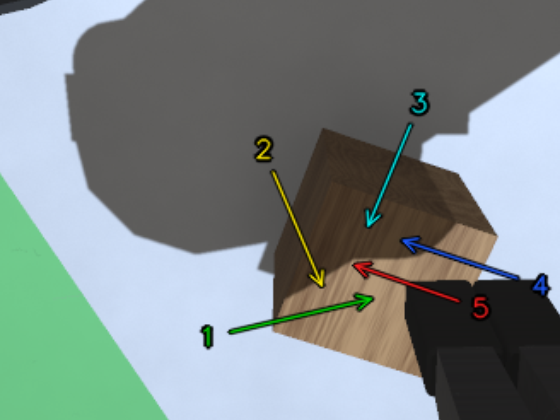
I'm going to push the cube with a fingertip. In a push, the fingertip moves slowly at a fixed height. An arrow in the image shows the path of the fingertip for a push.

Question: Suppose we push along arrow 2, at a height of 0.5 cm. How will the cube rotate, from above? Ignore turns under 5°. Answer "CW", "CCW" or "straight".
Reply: CCW
